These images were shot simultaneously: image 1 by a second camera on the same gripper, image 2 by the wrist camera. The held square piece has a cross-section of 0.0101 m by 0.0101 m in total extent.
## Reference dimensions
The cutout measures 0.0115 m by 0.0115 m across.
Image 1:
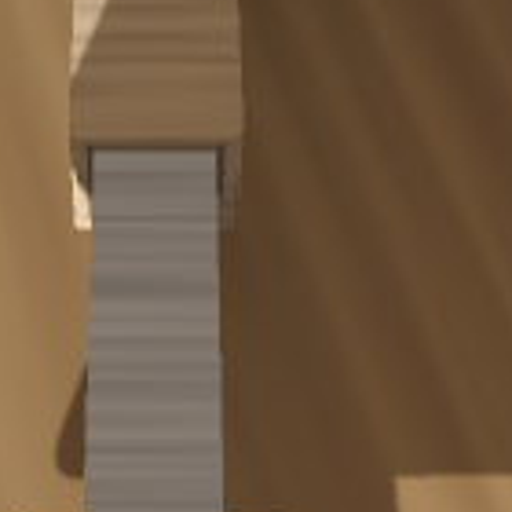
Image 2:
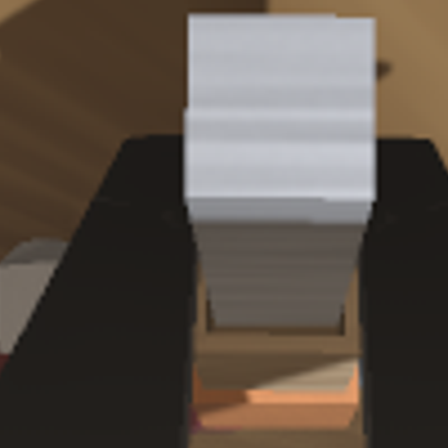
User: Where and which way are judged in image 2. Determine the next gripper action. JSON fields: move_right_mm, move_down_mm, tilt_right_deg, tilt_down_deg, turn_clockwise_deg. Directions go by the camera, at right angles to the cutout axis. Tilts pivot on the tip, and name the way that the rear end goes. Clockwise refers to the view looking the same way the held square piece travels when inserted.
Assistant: {"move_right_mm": -0.1, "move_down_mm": 0.1, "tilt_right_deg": 0, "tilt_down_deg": 0, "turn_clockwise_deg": 0}
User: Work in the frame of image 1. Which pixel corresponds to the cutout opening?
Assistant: (156, 184)
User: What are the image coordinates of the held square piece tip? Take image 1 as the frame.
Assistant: (154, 186)
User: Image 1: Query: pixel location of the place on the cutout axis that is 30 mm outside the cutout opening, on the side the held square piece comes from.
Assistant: (156, 509)
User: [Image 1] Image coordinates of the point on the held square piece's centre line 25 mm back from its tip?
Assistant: (153, 452)
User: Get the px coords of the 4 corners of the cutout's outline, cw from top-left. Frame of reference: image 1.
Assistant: (86, 144), (225, 144), (221, 222), (90, 222)
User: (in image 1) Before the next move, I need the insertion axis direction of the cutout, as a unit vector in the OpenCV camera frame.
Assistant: [0.00, -0.83, 0.55]
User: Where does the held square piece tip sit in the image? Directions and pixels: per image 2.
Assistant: (277, 263)
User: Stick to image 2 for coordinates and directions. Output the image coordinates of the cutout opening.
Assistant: (275, 265)
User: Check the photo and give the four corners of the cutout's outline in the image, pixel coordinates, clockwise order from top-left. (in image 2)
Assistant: (206, 196), (345, 197), (345, 335), (205, 334)
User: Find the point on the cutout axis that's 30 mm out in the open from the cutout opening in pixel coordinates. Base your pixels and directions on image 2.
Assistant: (275, 199)
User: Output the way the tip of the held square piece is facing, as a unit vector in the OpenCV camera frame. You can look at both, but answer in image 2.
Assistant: [0.00, 0.23, 0.97]
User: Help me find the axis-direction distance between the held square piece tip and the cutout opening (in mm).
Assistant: 0.2 mm
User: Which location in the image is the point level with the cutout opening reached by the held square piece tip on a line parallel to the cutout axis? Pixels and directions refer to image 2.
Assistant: (277, 264)
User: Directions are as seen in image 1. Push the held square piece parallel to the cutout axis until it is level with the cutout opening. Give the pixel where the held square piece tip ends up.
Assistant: (154, 185)
